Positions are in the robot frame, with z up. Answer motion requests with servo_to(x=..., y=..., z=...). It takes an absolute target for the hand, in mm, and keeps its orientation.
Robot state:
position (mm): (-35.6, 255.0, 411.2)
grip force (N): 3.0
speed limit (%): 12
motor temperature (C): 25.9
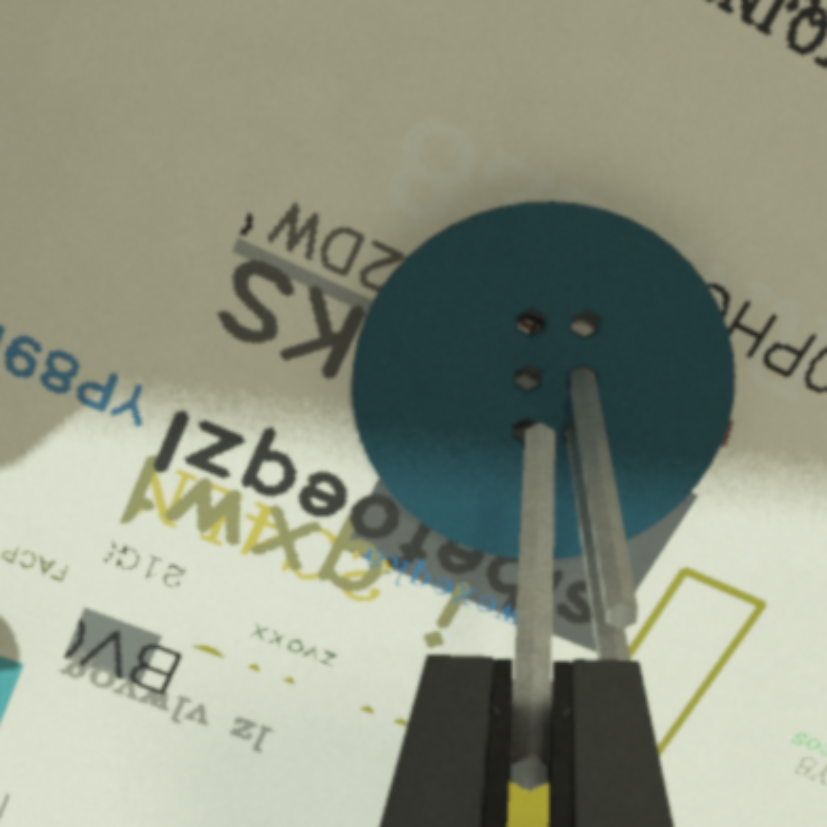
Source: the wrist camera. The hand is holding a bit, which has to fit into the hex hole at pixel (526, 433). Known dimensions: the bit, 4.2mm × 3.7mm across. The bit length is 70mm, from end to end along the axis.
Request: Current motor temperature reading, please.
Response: 25.9 C

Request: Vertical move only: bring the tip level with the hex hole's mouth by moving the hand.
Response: servo_to(x=-35.6, y=255.0, z=372.5)
